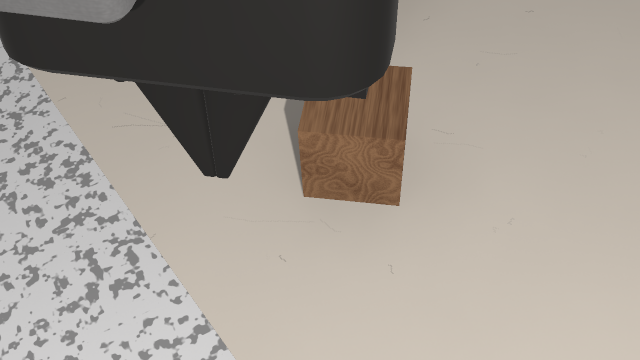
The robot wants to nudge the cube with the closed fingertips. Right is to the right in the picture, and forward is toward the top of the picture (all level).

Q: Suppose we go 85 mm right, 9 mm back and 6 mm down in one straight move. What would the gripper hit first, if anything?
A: Nothing
